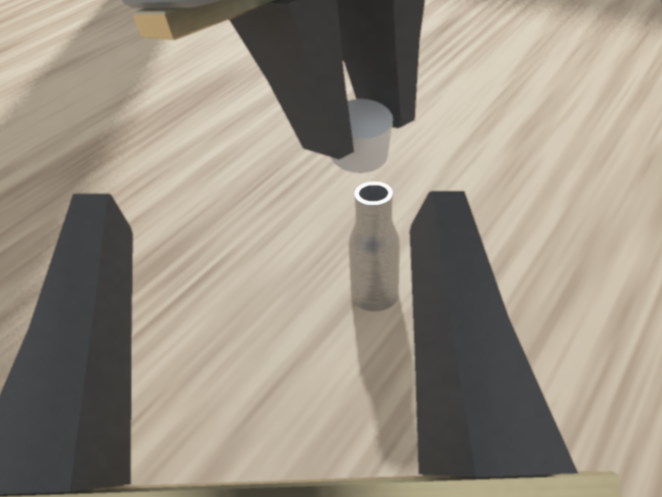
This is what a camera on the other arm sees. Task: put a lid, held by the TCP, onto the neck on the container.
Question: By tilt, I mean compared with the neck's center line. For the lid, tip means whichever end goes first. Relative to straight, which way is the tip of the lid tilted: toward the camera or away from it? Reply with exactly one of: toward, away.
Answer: away
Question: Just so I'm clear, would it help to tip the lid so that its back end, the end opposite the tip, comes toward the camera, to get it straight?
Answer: No
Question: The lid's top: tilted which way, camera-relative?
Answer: Toward the camera.
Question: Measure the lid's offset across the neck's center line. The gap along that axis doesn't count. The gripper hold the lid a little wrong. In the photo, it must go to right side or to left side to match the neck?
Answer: Right side
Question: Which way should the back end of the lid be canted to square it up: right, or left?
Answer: It should be canted left.
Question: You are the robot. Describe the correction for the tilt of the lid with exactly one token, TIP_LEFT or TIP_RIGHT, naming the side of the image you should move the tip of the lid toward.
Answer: TIP_RIGHT
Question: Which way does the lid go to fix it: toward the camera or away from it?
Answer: Away from the camera, 3 mm.
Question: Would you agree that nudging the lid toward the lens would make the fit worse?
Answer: Yes
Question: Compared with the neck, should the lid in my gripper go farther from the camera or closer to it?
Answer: It should go farther from the camera.
